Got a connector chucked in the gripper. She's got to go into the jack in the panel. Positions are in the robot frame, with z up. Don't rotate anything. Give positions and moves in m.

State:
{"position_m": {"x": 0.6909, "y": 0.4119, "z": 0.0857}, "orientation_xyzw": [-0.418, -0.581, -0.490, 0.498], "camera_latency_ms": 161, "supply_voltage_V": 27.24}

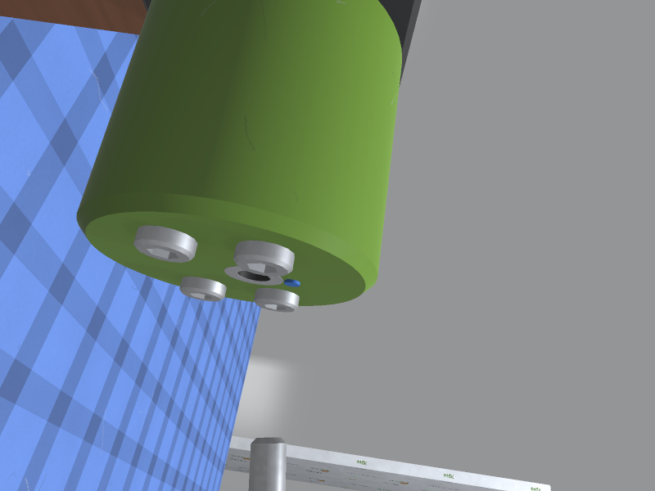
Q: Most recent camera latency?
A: 161 ms

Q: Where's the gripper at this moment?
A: {"x": 0.6909, "y": 0.4119, "z": 0.0857}
